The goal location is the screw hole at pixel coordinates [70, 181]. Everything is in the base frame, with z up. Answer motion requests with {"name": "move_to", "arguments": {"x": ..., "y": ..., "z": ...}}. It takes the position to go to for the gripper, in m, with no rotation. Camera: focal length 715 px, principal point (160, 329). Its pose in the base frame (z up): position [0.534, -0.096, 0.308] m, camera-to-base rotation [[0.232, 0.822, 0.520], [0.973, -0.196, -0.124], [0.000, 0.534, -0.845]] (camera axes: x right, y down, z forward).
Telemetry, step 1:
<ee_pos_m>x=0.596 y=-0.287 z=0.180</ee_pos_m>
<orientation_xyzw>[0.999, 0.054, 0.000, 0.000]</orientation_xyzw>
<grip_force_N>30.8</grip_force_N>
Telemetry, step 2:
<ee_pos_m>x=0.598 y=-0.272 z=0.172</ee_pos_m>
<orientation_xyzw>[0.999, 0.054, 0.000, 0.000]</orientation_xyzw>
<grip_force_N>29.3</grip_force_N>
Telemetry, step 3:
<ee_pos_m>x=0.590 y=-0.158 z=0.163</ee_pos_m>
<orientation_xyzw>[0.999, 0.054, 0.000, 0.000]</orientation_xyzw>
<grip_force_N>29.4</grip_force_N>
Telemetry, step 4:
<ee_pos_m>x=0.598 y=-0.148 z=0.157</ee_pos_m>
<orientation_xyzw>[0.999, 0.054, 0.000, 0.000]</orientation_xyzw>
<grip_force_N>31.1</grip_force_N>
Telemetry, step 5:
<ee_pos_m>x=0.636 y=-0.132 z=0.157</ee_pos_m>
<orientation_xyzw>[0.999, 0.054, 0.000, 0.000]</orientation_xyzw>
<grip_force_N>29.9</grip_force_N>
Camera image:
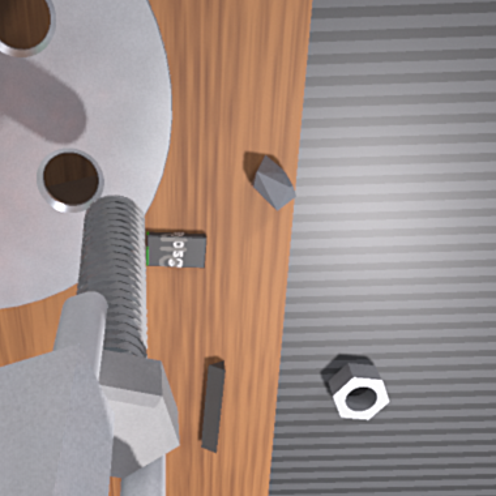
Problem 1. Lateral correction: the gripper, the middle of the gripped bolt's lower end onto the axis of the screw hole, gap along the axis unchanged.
{"name": "move_to", "arguments": {"x": 0.634, "y": -0.151, "z": 0.157}}
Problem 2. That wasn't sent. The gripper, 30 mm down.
{"name": "move_to", "arguments": {"x": 0.636, "y": -0.132, "z": 0.127}}
